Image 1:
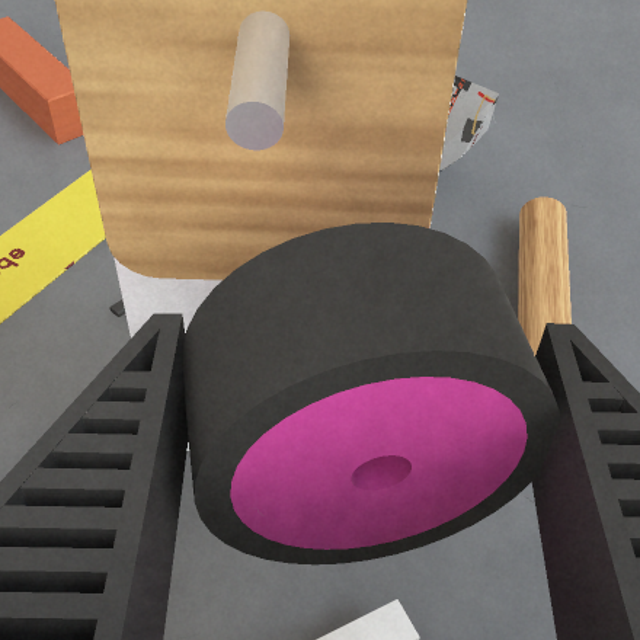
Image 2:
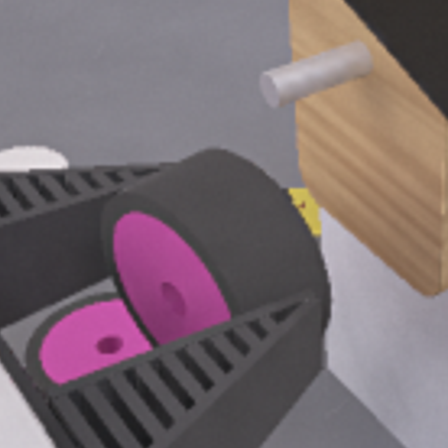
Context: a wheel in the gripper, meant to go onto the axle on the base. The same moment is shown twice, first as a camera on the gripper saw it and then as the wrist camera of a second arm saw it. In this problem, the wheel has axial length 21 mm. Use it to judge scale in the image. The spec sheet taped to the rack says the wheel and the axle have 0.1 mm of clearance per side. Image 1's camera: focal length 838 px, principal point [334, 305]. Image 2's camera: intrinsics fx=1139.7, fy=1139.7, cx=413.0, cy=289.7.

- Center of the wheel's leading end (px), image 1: [345, 343]
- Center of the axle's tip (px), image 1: [254, 126]
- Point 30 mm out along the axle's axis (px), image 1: [236, 296]
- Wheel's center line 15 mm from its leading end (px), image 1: [369, 430]
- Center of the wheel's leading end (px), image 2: [256, 249]
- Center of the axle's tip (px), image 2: [269, 90]
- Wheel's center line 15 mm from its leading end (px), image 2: [199, 283]
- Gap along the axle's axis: 13.2 mm
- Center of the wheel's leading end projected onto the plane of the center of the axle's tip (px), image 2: [310, 226]
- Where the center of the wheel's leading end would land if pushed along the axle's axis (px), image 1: [344, 277]
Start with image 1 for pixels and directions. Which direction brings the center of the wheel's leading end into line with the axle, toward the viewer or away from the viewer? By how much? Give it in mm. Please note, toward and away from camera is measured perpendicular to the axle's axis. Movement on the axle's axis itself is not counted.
26.5 mm toward
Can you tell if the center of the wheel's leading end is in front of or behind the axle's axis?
Behind
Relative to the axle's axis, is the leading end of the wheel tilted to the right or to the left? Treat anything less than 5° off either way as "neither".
Left
